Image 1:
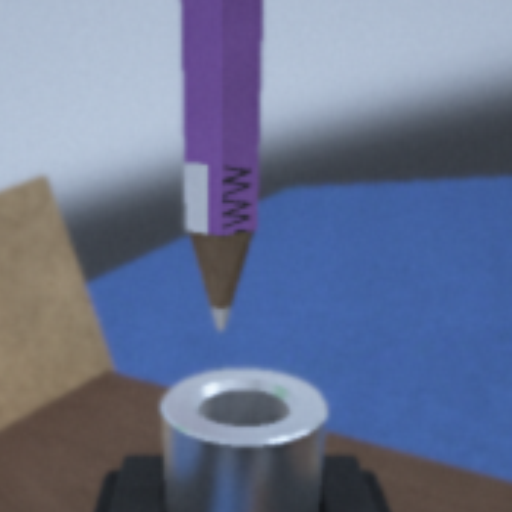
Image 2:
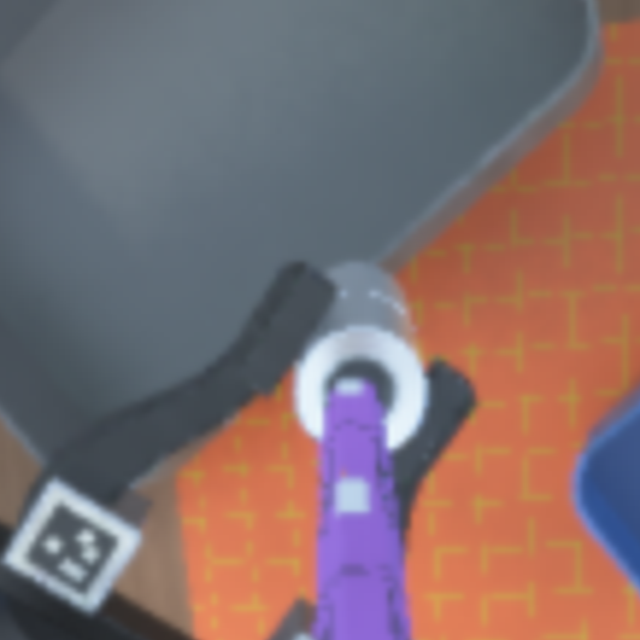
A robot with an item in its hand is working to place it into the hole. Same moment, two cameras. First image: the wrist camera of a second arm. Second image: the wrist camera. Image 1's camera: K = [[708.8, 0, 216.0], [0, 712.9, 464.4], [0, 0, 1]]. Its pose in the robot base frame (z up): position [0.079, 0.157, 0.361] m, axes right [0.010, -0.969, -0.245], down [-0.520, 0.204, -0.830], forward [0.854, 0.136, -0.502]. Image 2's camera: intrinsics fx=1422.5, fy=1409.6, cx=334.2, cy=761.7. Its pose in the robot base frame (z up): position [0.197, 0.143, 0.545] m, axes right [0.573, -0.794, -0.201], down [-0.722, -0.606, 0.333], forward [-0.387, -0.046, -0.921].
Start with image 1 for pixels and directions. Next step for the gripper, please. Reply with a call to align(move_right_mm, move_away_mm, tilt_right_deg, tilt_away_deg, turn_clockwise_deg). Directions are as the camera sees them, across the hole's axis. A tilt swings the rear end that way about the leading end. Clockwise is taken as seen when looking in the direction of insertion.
align(2.9, -1.6, 0, 0, 0)
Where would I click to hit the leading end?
(220, 329)
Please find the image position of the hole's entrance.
(244, 401)
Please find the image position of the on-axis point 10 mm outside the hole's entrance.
(246, 322)
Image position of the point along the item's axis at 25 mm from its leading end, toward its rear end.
(221, 86)
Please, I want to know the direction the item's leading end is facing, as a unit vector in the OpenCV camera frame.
[0.00, 0.85, 0.52]
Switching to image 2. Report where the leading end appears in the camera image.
(352, 388)
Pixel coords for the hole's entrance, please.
(360, 395)
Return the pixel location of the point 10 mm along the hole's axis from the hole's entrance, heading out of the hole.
(361, 411)
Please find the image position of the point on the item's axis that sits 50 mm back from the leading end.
(357, 489)
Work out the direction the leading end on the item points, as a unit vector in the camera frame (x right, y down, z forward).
[0.00, -0.47, 0.88]
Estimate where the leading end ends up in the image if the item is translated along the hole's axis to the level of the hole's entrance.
(351, 375)
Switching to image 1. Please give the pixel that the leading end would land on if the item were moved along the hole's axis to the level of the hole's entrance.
(220, 395)
